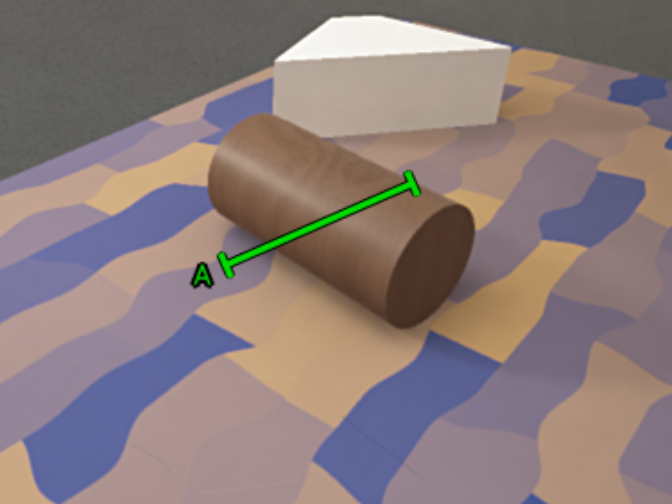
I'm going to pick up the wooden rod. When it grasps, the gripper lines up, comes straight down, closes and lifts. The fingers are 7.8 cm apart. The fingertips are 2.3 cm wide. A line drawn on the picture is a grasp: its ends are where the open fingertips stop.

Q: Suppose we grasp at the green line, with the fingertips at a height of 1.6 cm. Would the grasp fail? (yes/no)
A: no
